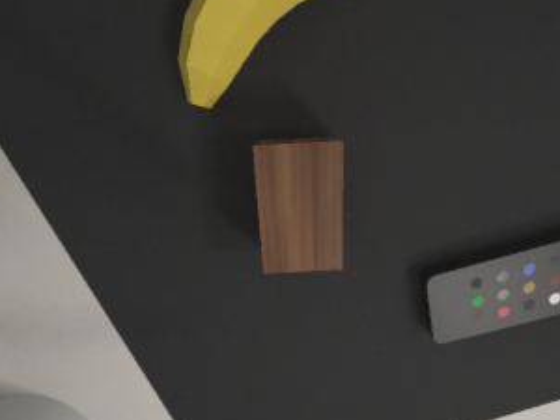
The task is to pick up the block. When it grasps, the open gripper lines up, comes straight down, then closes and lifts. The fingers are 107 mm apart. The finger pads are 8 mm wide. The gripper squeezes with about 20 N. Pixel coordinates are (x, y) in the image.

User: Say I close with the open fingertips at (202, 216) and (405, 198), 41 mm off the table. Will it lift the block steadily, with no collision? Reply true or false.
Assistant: true
